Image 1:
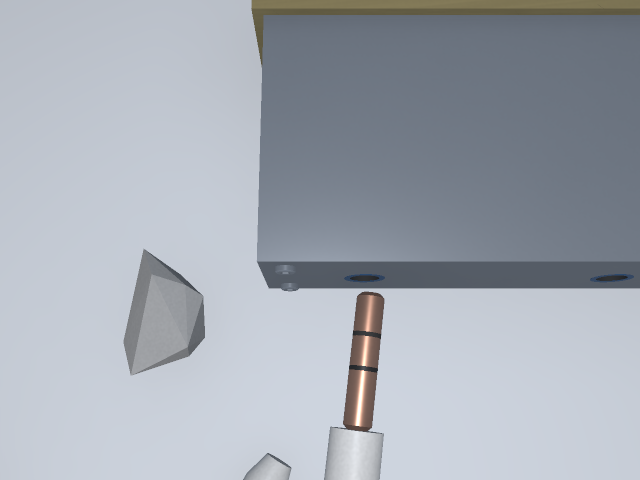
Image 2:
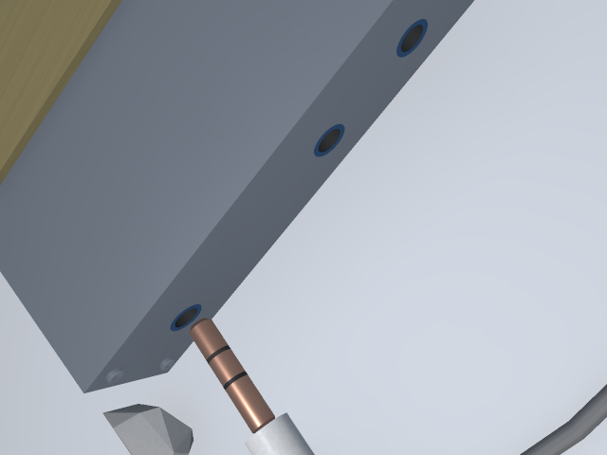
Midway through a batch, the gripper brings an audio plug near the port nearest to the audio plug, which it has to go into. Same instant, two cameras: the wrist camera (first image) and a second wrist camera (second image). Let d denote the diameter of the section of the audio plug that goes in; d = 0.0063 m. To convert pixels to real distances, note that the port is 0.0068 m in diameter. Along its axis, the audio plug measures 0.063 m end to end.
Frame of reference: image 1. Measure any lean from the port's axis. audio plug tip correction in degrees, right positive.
-7
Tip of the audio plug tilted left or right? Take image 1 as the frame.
Right
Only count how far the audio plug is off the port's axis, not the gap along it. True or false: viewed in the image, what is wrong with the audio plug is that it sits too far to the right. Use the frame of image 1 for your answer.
True
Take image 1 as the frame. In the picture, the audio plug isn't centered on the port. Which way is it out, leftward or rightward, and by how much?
Rightward, 1.5 mm
